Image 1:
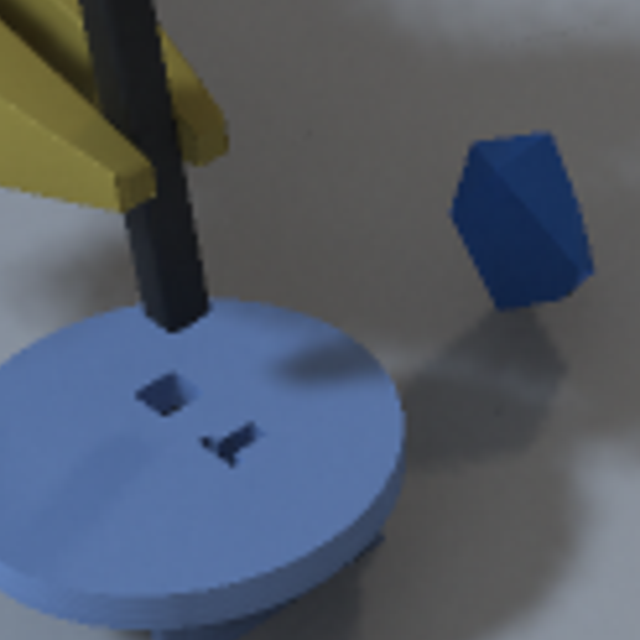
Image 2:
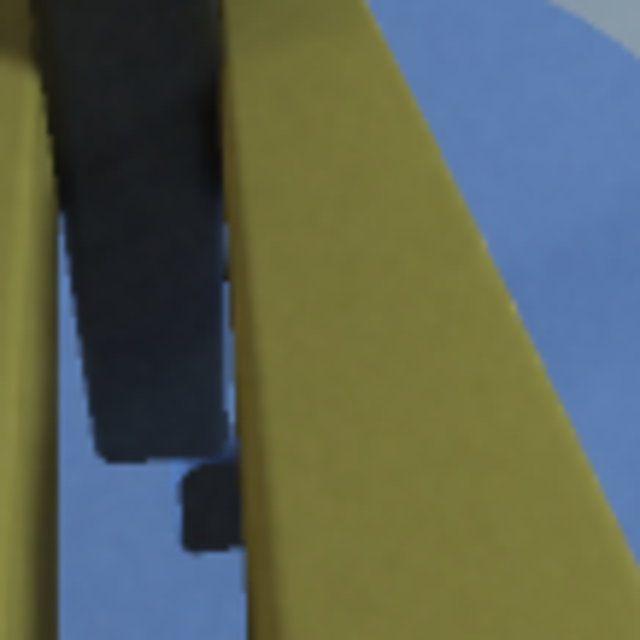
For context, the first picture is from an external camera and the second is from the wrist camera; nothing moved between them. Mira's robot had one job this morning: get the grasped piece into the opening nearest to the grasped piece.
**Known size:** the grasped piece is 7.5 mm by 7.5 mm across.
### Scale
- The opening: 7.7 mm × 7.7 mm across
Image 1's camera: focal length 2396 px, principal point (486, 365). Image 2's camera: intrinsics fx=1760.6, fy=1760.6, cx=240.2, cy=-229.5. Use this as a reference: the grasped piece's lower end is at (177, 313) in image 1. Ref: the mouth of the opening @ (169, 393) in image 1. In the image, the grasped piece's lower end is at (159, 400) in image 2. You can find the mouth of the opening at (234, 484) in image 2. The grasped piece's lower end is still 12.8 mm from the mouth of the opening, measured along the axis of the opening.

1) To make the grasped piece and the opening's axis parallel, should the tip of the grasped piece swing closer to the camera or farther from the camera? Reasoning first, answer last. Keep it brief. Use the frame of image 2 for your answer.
If it were straight, the grasped piece would be seen about 24° from end-on
It's seen about 26° from end-on
Its upper end leans 26 - 24 = 2° farther from the camera, so its tip points closer to the camera
Answer: farther
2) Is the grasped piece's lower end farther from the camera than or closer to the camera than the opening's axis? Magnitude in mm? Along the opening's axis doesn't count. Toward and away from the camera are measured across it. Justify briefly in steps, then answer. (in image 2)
Image 2: tip at (159, 400), opening at (234, 484)
Image 1: tip at (177, 313), opening at (169, 393)
Let g be the gap along the axis, d the offset away from image 2's camera, and s the offset to the right in image 2
s ≈ -3.1 mm
In image 2 it looks 5.3 mm out along the axis: 0.35 g + 0.93 d + 0.03 s = 5.3
In image 1 it looks 11.0 mm out along the axis: 0.79 g - 0.46 d - 0.41 s = 11.0
Solving: g = 12.9 mm, d = 1.0 mm
Answer: farther, 1.0 mm
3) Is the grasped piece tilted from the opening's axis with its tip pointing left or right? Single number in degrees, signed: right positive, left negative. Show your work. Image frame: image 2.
Tip at (159, 400)
30 mm back along its center line: (134, 91)
If it were straight, that would be at (84, 121)
The difference has a component of 55.2 px right
At about 22.75 px/mm, that's 55.2 / 22.75 = 2.4 mm
Its upper end leans asin(2.4 / 30) = 5° that way, so its tip points left
Answer: -5
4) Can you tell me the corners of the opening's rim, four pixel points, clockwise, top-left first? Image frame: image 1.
(131, 394), (173, 370), (207, 393), (164, 417)
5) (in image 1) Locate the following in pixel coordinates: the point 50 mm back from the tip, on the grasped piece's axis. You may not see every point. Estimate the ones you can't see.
(119, 20)
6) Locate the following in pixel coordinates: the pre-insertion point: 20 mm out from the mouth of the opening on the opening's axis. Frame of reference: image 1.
(152, 281)
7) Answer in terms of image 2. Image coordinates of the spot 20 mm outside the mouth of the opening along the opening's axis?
(204, 345)
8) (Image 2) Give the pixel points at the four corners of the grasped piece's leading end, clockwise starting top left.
(101, 349), (214, 342), (220, 453), (101, 460)
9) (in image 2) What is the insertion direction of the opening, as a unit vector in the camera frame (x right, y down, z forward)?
[0.08, 0.67, 0.74]
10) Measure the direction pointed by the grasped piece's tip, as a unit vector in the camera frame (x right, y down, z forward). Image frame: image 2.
[0.00, 0.71, 0.70]
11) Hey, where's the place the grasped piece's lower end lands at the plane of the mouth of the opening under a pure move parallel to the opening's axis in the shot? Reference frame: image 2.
(182, 484)
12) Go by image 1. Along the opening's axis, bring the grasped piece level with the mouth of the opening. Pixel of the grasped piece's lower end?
(188, 384)
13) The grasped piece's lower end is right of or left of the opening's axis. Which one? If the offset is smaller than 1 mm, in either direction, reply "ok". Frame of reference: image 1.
right
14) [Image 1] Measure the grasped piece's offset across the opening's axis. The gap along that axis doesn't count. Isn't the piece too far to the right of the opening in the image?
Yes
